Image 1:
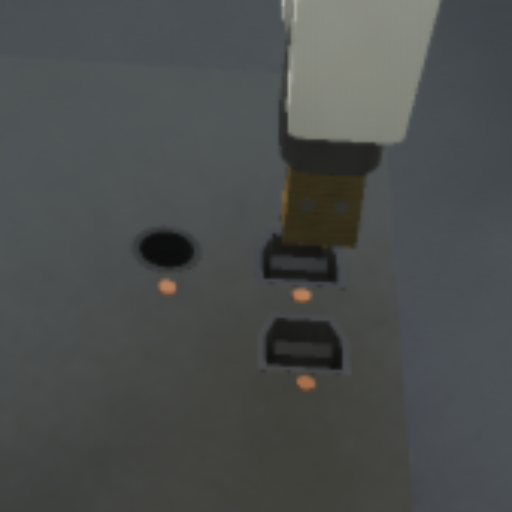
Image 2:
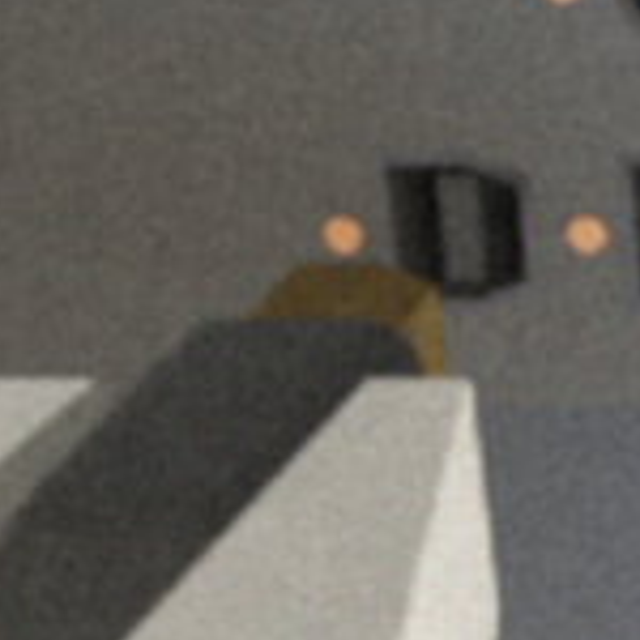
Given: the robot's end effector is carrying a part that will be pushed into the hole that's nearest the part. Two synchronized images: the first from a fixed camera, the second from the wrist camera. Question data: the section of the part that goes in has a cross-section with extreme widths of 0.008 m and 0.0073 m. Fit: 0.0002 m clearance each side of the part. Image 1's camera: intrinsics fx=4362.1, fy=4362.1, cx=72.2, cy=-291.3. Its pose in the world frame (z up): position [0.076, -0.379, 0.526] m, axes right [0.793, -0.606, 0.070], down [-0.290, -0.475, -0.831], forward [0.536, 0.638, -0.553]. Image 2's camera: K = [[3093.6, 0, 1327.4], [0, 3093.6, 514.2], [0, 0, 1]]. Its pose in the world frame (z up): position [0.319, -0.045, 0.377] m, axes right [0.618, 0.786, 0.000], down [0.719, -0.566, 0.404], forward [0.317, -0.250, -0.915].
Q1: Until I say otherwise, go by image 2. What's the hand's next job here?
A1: It's lined up and straight, so slide it straight in.
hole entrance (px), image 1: (303, 343)
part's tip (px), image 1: (317, 225)
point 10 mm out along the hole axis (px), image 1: (312, 274)
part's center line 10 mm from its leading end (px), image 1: (327, 153)
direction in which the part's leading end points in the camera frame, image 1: [-0.07, 0.83, 0.55]
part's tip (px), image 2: (375, 332)
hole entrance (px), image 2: (457, 232)
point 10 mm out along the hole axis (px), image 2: (411, 290)
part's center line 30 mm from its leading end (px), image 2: (187, 566)
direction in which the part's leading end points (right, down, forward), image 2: [0.00, -0.40, 0.91]
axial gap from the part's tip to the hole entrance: 17.1 mm
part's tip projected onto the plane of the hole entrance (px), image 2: (457, 230)
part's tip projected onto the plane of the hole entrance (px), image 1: (302, 343)
